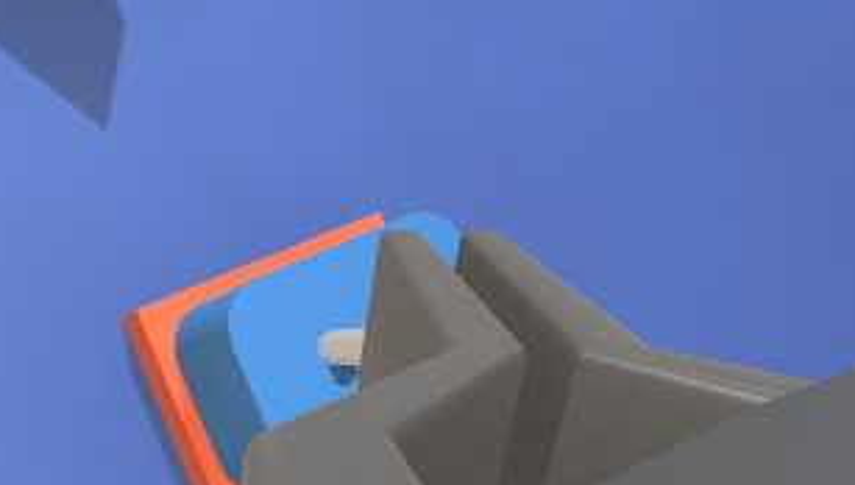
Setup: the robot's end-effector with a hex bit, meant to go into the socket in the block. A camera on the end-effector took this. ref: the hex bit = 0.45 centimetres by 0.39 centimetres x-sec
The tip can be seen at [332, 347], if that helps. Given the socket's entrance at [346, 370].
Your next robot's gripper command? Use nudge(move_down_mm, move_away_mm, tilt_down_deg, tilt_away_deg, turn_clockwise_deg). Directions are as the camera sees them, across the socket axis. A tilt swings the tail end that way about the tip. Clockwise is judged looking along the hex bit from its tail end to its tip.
nudge(3.7, 9.7, -5, 16, -23)
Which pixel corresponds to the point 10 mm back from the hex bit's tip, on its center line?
[355, 347]
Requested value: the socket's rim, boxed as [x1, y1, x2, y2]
[331, 355, 360, 386]
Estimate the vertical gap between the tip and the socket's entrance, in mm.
14 mm
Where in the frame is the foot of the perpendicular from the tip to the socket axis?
[400, 359]
